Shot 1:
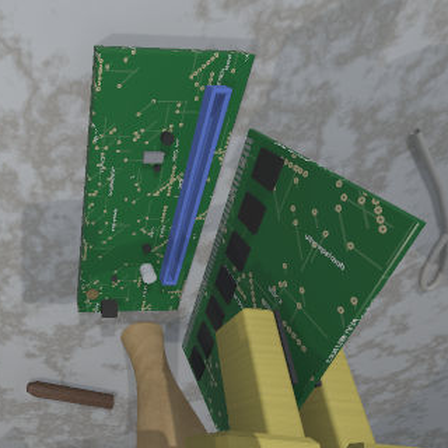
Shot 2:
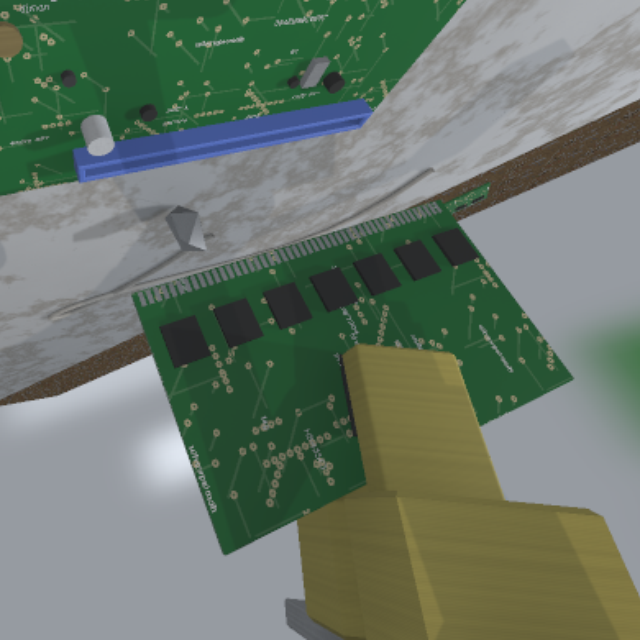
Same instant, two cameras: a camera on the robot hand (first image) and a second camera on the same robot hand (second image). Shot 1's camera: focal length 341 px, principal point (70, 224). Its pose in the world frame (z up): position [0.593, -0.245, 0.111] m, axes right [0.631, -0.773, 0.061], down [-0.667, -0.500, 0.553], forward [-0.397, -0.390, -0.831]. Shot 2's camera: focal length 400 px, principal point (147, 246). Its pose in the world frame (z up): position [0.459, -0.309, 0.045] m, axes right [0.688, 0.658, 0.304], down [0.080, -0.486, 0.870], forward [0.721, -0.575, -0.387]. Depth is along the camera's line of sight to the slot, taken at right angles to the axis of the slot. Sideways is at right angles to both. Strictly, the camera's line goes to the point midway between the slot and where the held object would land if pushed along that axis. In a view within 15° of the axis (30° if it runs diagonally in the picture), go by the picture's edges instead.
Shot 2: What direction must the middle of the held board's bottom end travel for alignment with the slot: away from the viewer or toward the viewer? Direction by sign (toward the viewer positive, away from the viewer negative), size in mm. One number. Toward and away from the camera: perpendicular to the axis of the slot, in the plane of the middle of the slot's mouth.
-6.3
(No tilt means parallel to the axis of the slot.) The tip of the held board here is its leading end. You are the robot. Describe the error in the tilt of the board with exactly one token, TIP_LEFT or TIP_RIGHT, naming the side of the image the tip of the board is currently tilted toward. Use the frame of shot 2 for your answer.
TIP_LEFT
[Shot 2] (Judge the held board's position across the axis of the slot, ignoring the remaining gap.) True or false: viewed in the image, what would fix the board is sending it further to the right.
False
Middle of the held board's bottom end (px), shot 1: (210, 258)
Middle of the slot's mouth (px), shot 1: (191, 204)
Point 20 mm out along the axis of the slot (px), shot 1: (208, 228)
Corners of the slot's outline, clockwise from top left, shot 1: (216, 95), (226, 95), (174, 282), (167, 282)
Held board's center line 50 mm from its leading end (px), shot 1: (291, 377)
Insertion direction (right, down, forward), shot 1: [-0.06, -0.55, 0.83]
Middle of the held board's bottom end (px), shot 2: (301, 242)
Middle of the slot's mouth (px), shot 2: (236, 146)
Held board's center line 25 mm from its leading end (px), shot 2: (349, 327)
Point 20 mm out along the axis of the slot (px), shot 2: (261, 195)
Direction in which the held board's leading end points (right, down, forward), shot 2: [-0.34, -0.86, 0.37]
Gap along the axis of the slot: 40.4 mm
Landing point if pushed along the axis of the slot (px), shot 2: (243, 130)
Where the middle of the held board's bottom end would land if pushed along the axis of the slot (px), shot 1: (176, 204)
